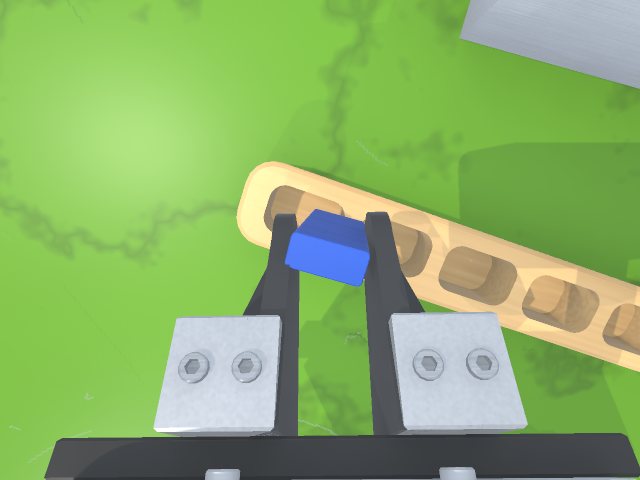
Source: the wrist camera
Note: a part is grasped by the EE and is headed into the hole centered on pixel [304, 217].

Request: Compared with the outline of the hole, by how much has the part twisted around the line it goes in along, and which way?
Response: Anticlockwise, 4°.
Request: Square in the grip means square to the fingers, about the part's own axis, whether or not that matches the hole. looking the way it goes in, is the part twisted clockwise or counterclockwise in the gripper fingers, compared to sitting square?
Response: clockwise
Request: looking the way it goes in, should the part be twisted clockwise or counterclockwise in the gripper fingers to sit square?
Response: counterclockwise
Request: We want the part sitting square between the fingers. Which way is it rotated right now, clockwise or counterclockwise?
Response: Right now it's rotated clockwise, by 16°.
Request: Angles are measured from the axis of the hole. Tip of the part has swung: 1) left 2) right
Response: 2
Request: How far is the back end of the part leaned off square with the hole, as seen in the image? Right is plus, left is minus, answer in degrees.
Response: -5°
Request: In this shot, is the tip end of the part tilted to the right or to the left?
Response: It's tilted to the right.
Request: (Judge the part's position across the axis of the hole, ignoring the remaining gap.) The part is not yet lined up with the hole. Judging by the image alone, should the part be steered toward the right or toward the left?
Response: Toward the left
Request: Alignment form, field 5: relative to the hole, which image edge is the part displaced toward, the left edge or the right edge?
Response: Right edge
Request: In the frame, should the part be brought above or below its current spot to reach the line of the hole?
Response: Above
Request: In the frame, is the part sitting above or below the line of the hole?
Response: Below
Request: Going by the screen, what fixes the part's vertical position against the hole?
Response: Bring it higher
